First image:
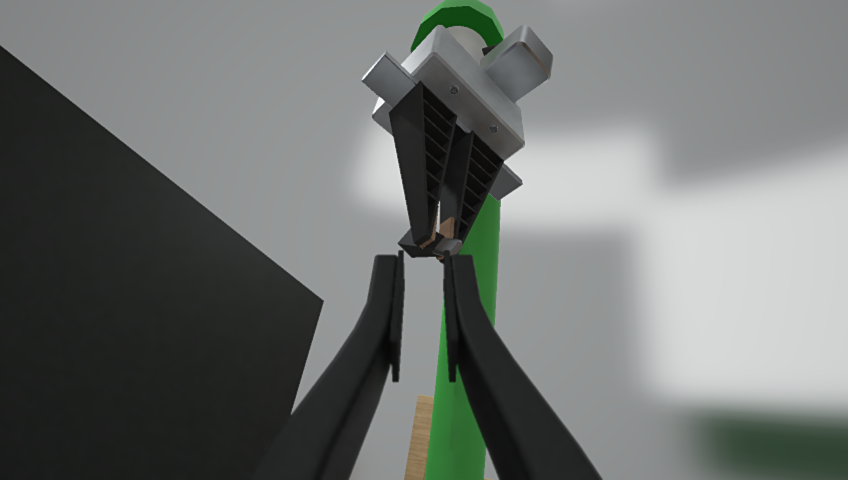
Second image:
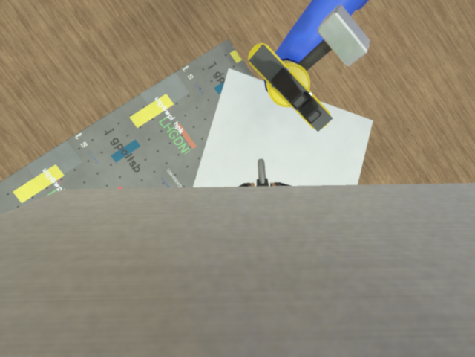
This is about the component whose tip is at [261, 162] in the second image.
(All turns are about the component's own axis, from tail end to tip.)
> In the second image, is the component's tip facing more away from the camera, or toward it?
away
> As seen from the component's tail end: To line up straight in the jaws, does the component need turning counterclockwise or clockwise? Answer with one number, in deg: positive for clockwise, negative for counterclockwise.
+9
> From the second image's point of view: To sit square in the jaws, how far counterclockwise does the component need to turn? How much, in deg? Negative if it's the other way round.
-9
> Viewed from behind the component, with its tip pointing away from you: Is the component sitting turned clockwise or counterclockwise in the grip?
counterclockwise
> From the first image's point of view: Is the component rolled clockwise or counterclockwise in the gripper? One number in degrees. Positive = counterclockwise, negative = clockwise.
-9
